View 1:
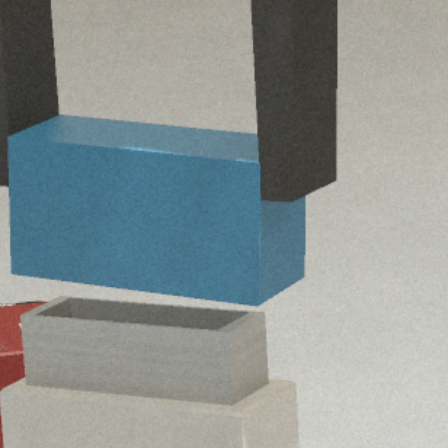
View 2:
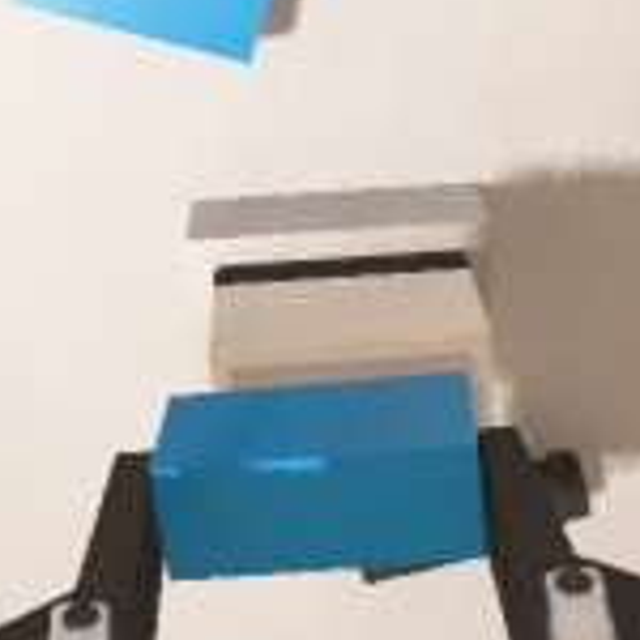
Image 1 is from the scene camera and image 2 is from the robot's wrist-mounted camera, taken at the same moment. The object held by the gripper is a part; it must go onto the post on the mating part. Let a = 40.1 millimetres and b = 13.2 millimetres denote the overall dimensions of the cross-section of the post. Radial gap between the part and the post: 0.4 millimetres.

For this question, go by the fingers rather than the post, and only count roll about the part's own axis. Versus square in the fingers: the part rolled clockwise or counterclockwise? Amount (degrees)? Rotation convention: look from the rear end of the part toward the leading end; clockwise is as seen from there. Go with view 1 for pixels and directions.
Counterclockwise, 3°

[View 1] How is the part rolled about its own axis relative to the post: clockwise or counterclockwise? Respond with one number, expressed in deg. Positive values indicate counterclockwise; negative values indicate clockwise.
3

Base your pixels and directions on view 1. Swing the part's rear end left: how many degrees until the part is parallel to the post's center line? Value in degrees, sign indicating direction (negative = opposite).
3

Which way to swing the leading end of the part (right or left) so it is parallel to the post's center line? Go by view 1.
Right

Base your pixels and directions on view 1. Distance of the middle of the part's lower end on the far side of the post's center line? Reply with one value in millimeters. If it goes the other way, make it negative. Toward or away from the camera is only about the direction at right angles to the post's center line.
-6

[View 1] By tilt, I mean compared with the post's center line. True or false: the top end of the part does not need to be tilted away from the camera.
False

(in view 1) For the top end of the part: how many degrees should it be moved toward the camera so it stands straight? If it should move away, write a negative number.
-2°

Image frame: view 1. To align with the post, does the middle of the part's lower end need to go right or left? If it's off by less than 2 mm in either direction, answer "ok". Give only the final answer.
Left

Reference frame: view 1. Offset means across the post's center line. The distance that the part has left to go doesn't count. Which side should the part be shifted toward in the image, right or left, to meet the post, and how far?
Left, 3 mm
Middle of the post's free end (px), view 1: (141, 313)
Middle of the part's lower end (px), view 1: (157, 276)
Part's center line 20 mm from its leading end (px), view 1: (156, 159)
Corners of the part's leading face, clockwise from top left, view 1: (11, 274), (63, 248), (304, 278), (258, 307)
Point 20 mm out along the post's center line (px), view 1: (133, 198)
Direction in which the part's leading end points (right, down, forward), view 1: [0.02, 0.95, 0.31]
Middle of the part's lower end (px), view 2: (323, 436)
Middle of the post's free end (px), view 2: (358, 430)
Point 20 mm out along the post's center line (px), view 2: (366, 493)
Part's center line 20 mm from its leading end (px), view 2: (319, 502)
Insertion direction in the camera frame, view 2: [-0.05, -0.38, 0.92]
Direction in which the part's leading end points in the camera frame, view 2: [0.02, -0.38, 0.92]
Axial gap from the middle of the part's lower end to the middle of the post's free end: 8 mm
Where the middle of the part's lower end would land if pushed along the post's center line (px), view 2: (321, 413)
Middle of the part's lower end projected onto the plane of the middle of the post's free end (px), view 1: (159, 321)
